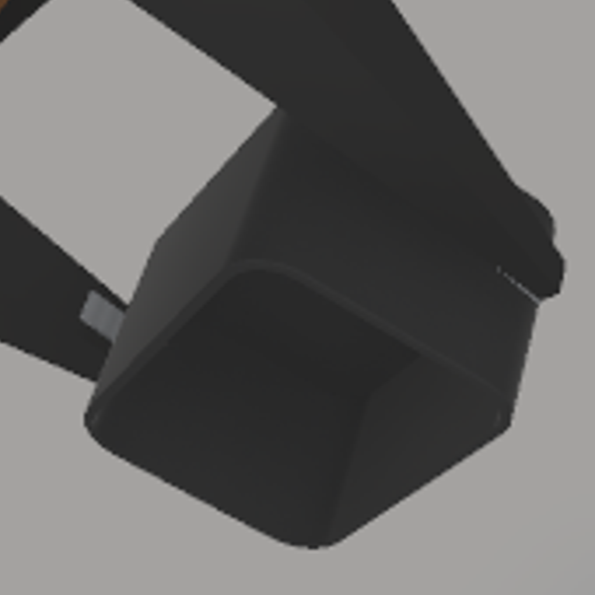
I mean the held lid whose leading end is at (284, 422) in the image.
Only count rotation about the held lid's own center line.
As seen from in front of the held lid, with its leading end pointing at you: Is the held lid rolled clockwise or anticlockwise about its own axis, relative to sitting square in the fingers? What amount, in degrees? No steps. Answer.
anticlockwise, 11°
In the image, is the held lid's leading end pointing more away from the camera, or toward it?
toward
